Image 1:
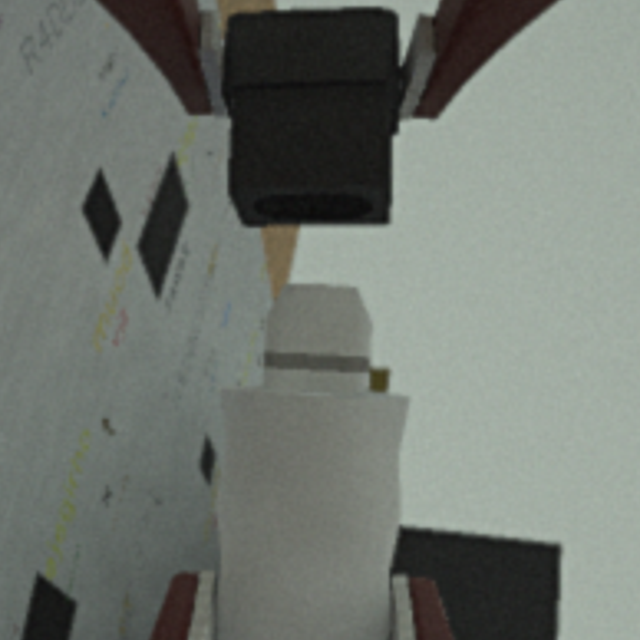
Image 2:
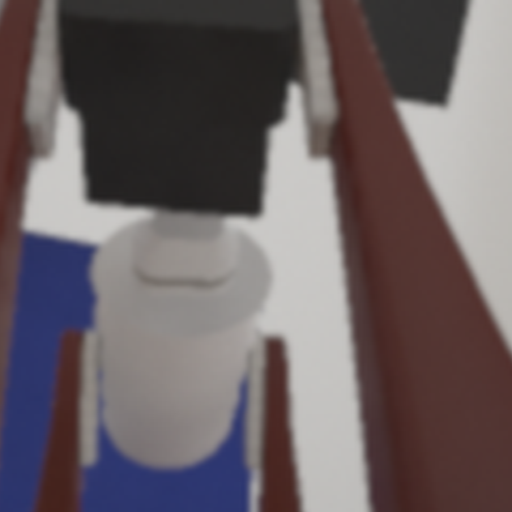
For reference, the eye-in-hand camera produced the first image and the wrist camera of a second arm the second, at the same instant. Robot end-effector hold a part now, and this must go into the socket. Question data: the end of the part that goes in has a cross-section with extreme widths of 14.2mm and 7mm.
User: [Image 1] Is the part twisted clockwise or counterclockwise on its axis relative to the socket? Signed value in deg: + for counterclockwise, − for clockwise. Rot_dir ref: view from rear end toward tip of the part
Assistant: -5
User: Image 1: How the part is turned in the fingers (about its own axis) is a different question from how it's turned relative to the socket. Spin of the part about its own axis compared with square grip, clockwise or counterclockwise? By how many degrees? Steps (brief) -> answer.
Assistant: Across its tip, its midline runs from (285, 283) to (357, 287)
Square in the fingers, that would run from (285, 283) to (357, 287)
So it's rolled about 0°
Final answer: 0°
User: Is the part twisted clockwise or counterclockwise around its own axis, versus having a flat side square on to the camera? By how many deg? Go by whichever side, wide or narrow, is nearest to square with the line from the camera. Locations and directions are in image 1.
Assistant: Clockwise, 1°
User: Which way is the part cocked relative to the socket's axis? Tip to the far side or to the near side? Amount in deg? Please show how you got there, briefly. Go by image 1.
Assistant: If it were straight, the part would be seen about 73° from end-on
It's seen about 85° from end-on
Its rear end leans 85 - 73 = 12° to the far side, so its tip points to the near side
Final answer: Near side, 12°
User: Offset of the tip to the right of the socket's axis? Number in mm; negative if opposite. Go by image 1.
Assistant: 1.3
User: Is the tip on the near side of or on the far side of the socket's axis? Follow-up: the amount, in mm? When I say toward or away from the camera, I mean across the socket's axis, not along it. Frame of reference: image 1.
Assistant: Far side, 1.3 mm
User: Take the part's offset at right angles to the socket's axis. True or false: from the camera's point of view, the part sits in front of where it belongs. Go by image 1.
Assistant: False
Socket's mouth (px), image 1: (312, 207)
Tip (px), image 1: (321, 285)
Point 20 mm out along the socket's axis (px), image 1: (310, 348)
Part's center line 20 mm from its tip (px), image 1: (313, 432)
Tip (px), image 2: (187, 224)
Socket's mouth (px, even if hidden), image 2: (178, 171)
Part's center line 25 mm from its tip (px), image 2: (179, 304)
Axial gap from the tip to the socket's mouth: 11.0 mm
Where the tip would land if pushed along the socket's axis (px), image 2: (189, 163)
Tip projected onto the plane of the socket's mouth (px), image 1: (322, 210)
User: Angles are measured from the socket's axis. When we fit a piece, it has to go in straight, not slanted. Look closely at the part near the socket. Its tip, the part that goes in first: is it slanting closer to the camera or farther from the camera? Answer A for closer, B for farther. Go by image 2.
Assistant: A
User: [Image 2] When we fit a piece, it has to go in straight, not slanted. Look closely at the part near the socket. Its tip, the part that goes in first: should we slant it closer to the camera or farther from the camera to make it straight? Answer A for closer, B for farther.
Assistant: B
